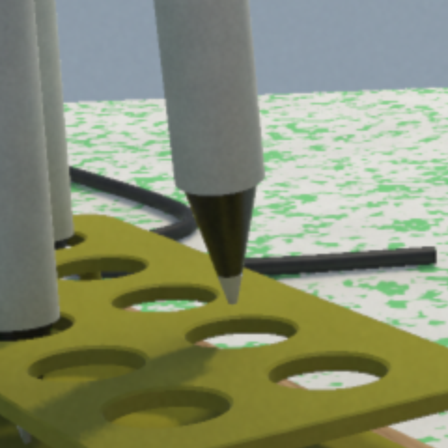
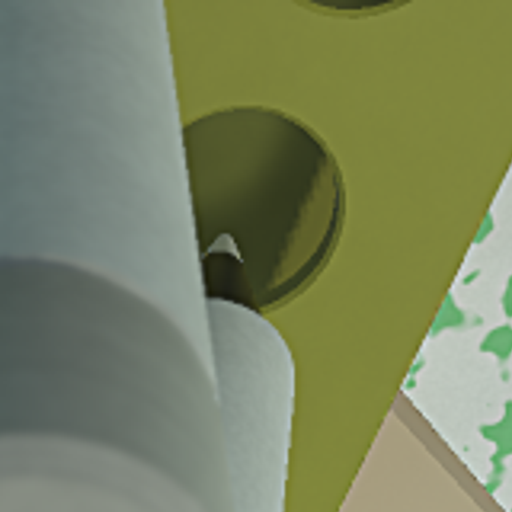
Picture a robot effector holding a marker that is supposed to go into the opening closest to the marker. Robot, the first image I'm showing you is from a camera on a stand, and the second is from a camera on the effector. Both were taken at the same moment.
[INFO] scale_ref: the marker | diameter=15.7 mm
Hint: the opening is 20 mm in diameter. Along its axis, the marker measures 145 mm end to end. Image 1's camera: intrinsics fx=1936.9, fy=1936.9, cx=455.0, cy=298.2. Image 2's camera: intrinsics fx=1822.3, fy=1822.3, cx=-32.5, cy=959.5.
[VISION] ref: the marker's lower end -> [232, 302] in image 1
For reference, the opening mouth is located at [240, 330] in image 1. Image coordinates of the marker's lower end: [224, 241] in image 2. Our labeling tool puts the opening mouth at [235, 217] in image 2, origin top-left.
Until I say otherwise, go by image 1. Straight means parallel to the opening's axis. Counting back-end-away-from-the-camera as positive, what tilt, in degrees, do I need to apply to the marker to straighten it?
9.1 degrees

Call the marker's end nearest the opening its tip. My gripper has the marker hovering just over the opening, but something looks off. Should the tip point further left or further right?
Further left.

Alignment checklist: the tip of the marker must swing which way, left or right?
left

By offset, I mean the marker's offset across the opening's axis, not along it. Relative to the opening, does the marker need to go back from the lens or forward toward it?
Back from the lens, 0.9 mm.

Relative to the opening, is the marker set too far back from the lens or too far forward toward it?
Too far forward toward the lens, 0.9 mm.

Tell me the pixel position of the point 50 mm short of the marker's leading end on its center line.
[204, 31]

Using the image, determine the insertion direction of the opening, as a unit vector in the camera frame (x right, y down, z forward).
[0.03, 0.96, 0.27]

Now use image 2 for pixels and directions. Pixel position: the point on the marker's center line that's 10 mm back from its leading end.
[216, 297]

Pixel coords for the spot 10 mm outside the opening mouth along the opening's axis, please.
[243, 263]

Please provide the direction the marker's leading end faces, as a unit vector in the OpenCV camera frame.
[0.17, -0.76, 0.63]

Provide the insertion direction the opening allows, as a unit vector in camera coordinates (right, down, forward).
[0.03, -0.71, 0.70]

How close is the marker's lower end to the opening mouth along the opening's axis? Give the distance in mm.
5.5 mm

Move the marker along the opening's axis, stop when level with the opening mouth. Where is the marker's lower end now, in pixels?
[220, 216]

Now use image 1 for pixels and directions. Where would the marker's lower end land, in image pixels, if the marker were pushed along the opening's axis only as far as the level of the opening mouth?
[234, 332]

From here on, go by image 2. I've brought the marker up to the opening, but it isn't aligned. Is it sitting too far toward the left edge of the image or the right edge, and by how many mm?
The left edge, 1.3 mm

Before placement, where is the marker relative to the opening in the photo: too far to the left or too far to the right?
It's too far to the left.

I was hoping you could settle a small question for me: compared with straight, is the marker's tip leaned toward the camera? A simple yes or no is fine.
Yes

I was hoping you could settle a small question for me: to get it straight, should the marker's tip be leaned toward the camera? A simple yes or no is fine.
No
